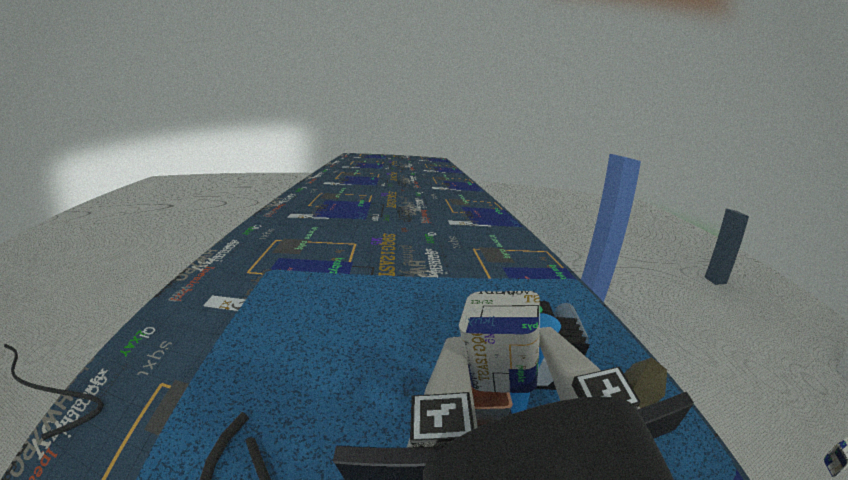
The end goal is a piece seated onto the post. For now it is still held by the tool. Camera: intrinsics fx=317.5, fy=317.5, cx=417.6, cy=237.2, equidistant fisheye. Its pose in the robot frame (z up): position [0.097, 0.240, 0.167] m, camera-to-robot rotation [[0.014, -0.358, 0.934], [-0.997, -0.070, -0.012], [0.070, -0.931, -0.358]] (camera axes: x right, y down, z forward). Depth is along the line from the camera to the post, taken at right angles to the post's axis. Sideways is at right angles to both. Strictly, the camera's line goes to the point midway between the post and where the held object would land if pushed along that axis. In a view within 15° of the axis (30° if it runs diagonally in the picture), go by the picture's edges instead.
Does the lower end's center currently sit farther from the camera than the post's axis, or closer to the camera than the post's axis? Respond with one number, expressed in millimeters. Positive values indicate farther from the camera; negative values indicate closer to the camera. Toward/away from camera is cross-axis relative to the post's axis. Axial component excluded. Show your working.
Lower end at (505, 370), post at (485, 393)
Gap along the axis ≈ 18.6 mm
Pushed straight on, it lands at (496, 399)
Its miss has a component of 3.2 px closer to the camera
Scale that way ≈ 1.6 px/mm
Offset = 3.2 / 1.6 = 2.0 mm
So: -2.0
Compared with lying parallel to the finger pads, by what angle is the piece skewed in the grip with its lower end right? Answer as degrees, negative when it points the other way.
8
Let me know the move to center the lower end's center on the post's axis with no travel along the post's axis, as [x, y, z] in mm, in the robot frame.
[3.9, 4.3, 0.0]
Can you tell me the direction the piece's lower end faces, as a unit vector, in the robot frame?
[0.09, -0.29, -0.95]
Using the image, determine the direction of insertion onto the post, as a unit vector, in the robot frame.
[0.00, 0.00, -1.00]
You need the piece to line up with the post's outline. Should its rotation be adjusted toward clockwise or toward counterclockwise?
It should be adjusted toward counterclockwise.
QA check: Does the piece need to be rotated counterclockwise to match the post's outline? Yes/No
Yes
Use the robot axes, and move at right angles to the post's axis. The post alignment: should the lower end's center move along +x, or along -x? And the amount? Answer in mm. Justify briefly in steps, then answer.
Move right ≈ -5.5 mm, along [-0.38, -0.92, 0.00]
Move farther from the camera ≈ 2.0 mm, along [0.92, -0.38, 0.00]
x: -5.5 × -0.38 + 2.0 × 0.92 = 3.9 mm
So: +x, 3.9 mm
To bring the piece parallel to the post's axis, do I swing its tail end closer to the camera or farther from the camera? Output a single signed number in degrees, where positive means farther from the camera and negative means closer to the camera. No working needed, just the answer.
12
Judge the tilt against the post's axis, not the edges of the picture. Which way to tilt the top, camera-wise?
Away from the camera.
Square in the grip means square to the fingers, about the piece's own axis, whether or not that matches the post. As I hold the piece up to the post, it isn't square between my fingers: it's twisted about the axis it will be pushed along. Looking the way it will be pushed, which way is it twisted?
Clockwise
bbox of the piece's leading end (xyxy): [468, 350, 539, 393]
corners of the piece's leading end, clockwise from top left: (479, 350), (539, 351), (536, 393), (468, 390)
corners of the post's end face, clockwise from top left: (458, 379), (505, 379), (513, 407), (462, 409)
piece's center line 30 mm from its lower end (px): (501, 318)
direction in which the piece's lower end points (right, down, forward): [0.23, 0.87, 0.43]
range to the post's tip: 15.0 cm
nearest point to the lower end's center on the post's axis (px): (494, 364)
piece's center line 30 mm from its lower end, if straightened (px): (523, 311)
